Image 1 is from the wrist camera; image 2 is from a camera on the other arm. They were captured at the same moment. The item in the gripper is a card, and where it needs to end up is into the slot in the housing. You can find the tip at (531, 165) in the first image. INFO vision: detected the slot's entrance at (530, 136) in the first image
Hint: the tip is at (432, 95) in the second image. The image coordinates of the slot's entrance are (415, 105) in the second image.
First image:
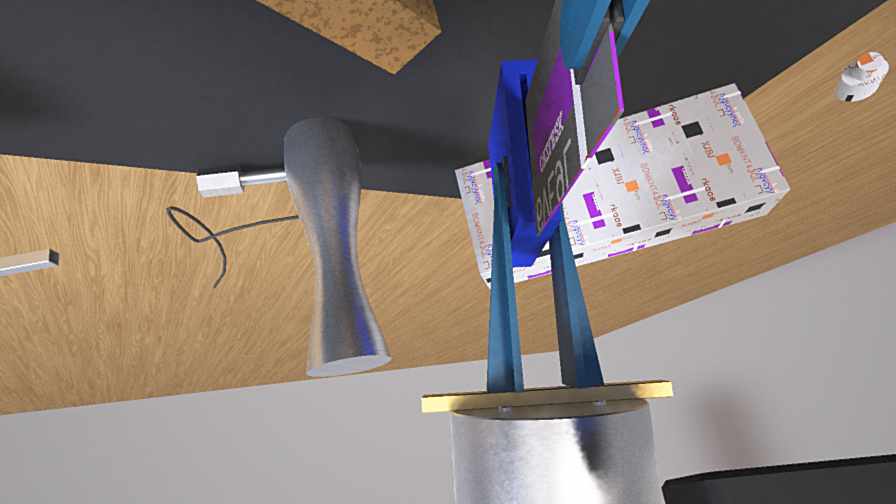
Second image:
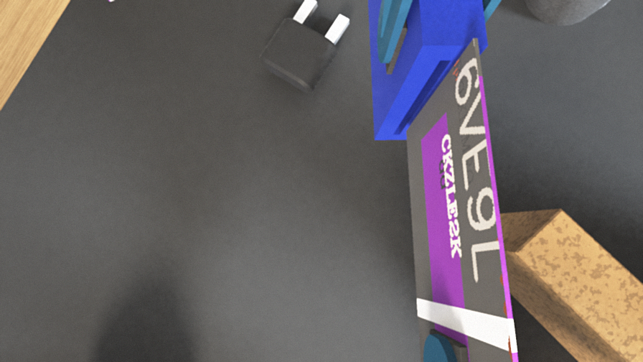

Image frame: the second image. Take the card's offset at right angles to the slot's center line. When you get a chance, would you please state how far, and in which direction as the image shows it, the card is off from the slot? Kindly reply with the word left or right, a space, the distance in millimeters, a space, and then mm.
right 6 mm
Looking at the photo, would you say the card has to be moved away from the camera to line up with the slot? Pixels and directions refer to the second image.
Yes
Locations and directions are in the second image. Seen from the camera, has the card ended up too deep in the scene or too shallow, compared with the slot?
Too shallow
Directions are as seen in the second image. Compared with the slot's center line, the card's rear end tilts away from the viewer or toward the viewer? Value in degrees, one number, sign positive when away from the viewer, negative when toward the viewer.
-2
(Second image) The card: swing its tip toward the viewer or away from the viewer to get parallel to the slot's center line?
Toward
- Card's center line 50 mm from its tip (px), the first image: (564, 90)
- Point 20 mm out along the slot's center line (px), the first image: (539, 107)
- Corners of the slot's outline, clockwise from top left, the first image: (519, 74), (526, 73), (542, 204), (534, 204)
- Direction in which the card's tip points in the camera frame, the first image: [-0.01, 0.25, 0.97]
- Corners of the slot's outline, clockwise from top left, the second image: (440, 60), (451, 60), (399, 134), (392, 134)
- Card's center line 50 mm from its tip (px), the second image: (447, 269)
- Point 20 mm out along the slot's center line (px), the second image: (419, 163)
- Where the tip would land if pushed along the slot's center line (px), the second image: (432, 86)
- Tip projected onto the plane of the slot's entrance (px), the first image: (530, 169)
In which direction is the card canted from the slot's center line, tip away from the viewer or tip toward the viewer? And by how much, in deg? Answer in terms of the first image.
Away, 1°
